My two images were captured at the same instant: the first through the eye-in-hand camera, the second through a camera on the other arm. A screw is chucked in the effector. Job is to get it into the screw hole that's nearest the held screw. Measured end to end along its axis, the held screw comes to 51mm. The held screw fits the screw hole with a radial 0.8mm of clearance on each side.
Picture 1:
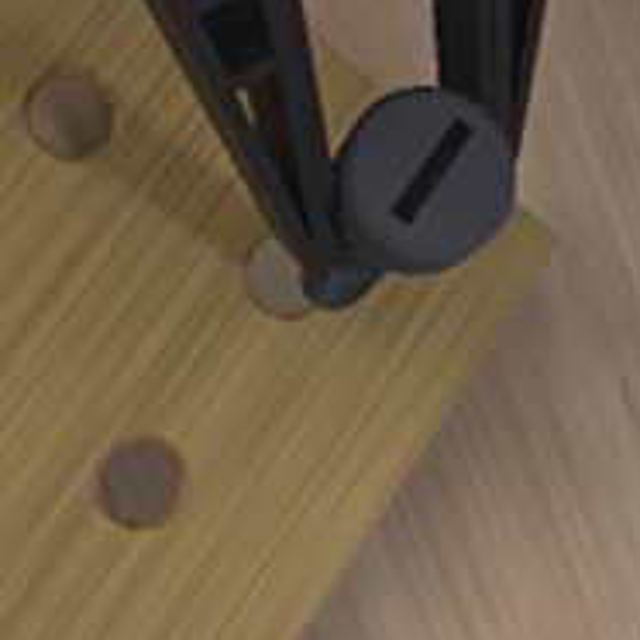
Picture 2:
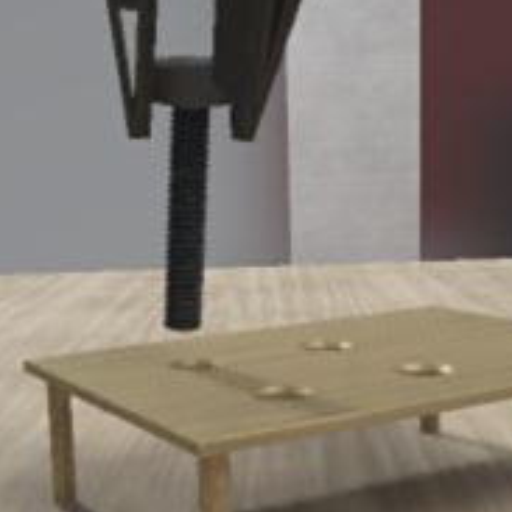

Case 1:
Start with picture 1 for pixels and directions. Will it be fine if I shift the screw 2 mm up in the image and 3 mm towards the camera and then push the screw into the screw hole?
Not yet. Swing the screw's tail end 8 degrees down in the image and 7 degrees away from the camera, pivoting on its tip. Then make that move, and push it straight in.
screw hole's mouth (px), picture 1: (288, 274)
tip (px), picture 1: (331, 279)
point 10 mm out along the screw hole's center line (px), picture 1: (312, 269)
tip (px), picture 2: (182, 326)
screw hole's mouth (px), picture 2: (196, 364)
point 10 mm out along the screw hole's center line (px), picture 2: (194, 314)
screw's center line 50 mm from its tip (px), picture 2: (192, 67)
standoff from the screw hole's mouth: 7 mm
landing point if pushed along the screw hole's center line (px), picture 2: (183, 362)
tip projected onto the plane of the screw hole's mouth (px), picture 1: (313, 282)
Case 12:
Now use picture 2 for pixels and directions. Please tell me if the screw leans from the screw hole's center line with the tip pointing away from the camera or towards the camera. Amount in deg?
away, 10 degrees
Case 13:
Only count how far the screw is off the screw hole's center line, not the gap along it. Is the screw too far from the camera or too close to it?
Too far from the camera, by 2 mm.
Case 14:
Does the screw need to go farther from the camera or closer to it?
Closer to the camera, by 2 mm.
